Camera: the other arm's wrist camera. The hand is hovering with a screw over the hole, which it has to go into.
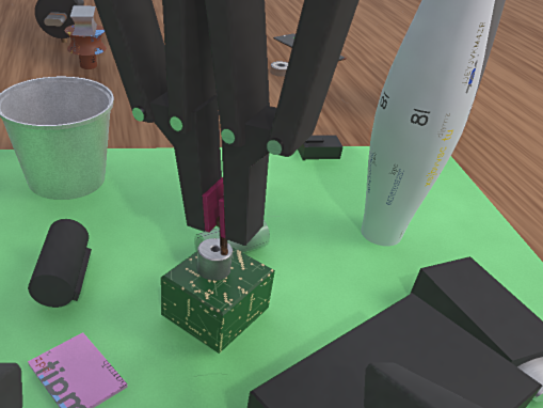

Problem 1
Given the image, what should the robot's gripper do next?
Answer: Tilt the screw's back end 6° right, pivoting on its tip. Move the screw 0.4 cm left and 0.5 cm farther from the camera. Then slide it straight in.
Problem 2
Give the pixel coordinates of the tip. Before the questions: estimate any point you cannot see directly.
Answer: (224, 253)
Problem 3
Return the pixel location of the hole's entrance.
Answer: (215, 248)
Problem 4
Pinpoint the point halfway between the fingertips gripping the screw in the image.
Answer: (224, 225)
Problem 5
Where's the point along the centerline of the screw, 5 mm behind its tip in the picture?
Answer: (223, 243)
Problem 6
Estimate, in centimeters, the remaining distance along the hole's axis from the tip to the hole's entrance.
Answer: 0.2 cm
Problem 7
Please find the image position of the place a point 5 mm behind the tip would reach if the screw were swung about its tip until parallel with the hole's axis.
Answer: (225, 243)
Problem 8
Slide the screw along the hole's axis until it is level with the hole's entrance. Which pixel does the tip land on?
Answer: (223, 257)
